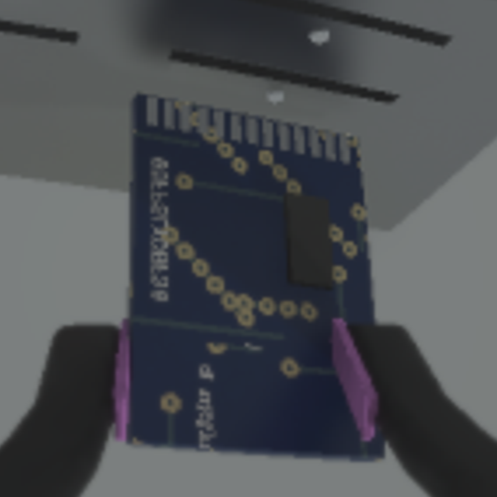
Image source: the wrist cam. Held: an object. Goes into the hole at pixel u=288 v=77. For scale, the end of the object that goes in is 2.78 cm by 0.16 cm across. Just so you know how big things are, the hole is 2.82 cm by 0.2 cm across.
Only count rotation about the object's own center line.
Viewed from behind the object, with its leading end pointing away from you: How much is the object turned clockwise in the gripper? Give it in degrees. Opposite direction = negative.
19
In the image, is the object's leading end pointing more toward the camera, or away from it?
away
